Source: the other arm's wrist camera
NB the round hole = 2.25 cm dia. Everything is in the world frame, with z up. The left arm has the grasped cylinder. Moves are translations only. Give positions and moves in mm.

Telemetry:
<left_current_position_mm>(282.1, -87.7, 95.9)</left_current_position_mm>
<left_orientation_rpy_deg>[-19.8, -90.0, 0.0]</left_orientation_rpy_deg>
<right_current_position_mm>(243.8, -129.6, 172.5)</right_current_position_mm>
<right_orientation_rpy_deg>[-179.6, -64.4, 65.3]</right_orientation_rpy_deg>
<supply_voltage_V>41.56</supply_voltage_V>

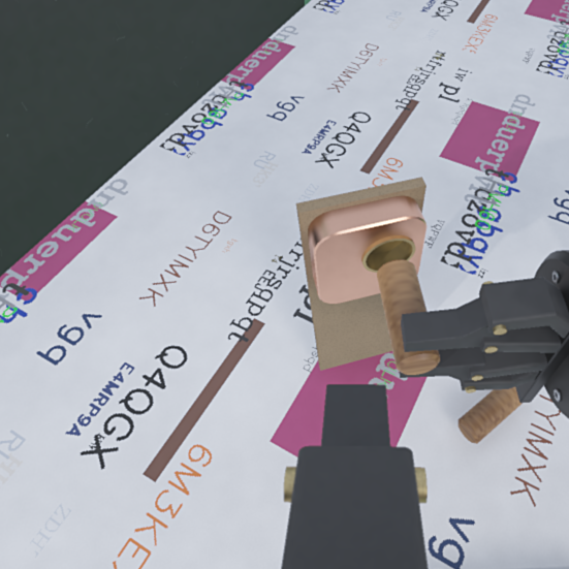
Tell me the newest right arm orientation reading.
[-179.6, -64.4, 65.3]
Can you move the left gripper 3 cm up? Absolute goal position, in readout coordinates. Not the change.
(282.1, -87.7, 125.9)
